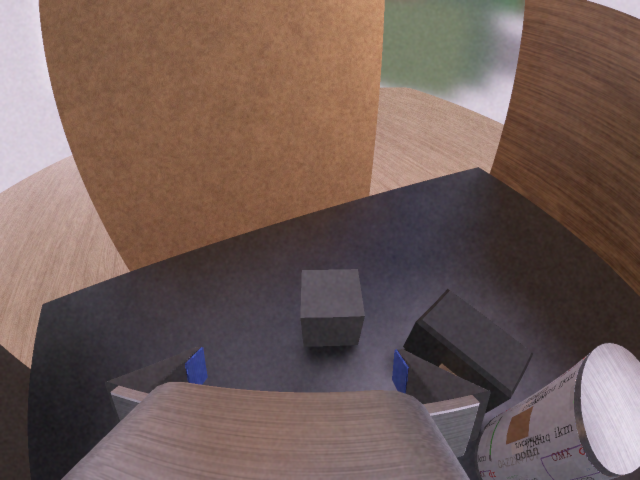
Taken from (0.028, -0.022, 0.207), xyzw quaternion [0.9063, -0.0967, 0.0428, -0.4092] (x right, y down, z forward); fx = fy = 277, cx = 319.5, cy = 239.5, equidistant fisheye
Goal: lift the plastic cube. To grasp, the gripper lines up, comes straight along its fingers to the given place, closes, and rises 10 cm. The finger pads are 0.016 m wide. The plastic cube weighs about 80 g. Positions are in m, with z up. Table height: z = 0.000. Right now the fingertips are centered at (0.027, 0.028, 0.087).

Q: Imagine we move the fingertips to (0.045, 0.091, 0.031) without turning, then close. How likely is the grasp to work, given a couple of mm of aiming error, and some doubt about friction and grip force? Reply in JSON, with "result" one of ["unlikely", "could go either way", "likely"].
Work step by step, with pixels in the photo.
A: Open fingertips: (254, 314) and (370, 313)
Their height above the table: 0.031 m
Way in: clear.
The fingers overlap it by 0.017 m from their tips.
Width at the pads: 0.045 m
Once gripped, the pads press on it head-on.
Weight: about 80 g
Center of mass: (330, 308)
The pads can hold that.
Answer: {"result": "likely"}
